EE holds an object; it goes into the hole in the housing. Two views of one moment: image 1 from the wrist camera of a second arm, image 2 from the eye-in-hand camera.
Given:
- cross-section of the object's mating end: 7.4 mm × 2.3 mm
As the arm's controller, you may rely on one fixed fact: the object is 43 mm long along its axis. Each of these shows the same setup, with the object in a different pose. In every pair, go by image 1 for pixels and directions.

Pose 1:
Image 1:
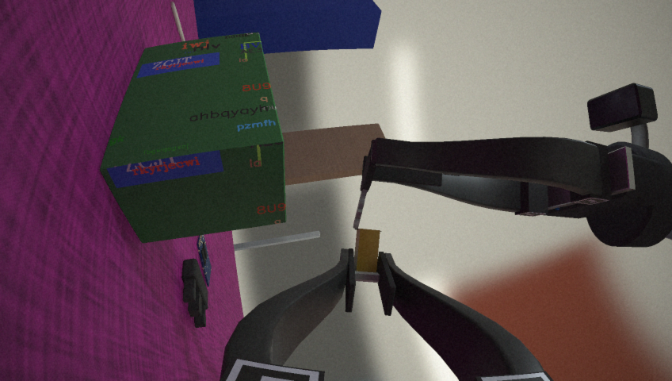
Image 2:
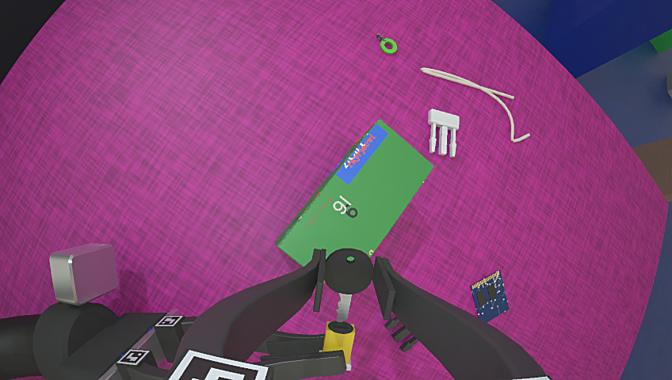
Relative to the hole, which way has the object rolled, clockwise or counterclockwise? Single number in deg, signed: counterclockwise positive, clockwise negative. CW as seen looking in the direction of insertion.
0

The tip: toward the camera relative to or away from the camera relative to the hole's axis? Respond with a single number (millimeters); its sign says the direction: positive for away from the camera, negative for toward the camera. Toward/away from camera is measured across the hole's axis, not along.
-1

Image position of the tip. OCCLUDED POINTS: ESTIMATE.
(355, 228)

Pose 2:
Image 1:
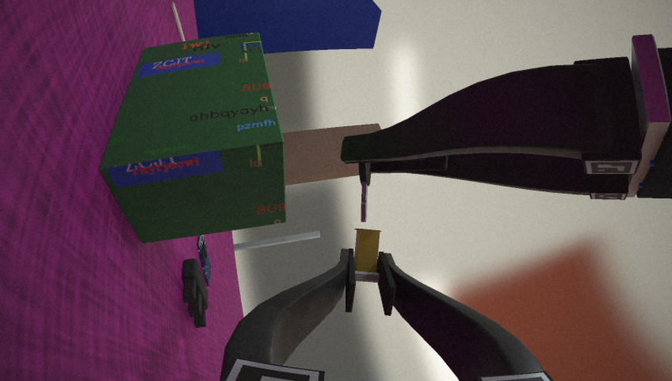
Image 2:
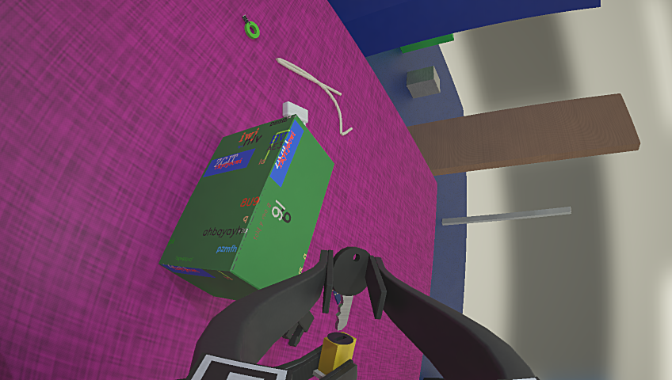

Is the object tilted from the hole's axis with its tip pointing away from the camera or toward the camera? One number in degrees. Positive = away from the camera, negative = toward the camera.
-5

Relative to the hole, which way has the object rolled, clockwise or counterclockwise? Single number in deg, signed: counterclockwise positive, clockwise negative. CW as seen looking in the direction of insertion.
-15

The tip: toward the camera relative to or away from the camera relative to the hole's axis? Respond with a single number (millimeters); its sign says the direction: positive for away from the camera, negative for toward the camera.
0

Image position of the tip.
(363, 221)

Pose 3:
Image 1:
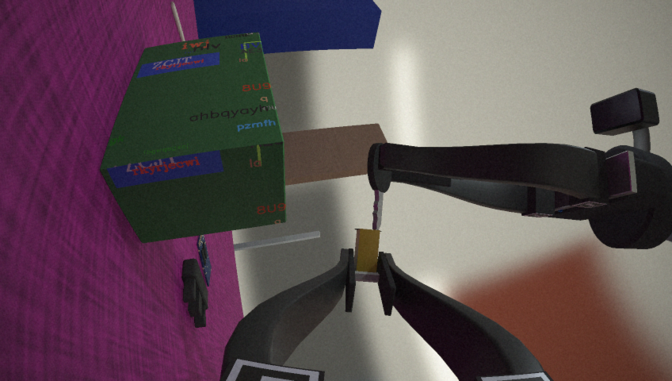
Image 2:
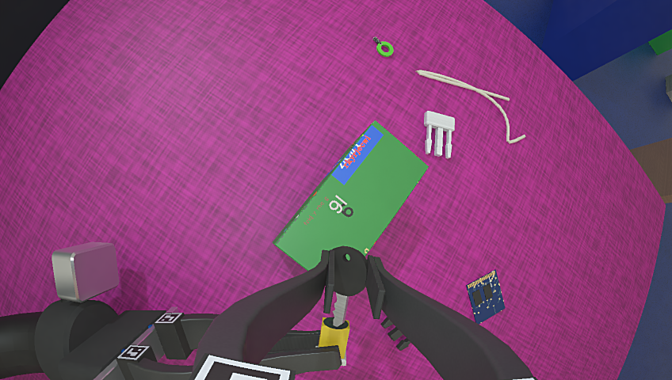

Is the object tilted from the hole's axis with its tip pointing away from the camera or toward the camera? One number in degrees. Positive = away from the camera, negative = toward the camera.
0

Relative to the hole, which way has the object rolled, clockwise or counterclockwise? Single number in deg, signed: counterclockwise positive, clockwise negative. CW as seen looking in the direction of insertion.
-32

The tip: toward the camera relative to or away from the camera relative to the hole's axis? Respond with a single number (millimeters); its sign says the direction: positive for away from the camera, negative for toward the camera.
+1

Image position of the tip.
(375, 229)

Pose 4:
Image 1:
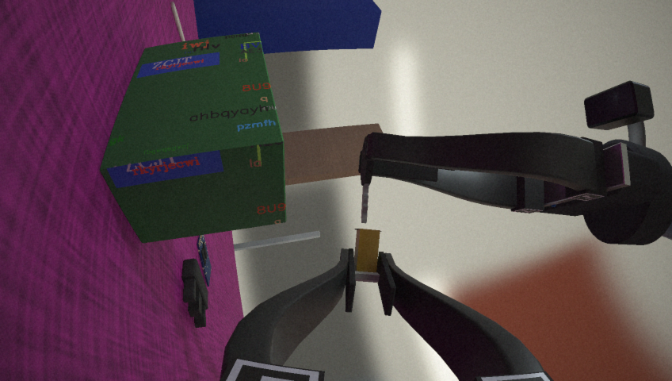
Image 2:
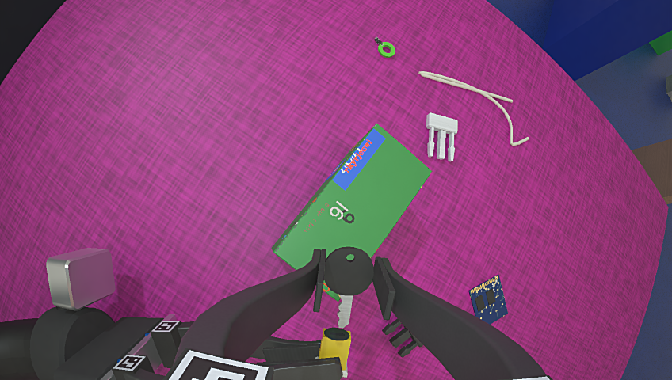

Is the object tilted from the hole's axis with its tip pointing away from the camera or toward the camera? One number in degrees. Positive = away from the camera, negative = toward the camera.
+2

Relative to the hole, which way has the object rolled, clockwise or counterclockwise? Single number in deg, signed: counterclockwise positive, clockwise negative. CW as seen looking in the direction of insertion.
0

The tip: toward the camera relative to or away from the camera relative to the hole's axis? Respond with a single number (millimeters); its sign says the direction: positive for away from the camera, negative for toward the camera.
+1

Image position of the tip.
(363, 223)
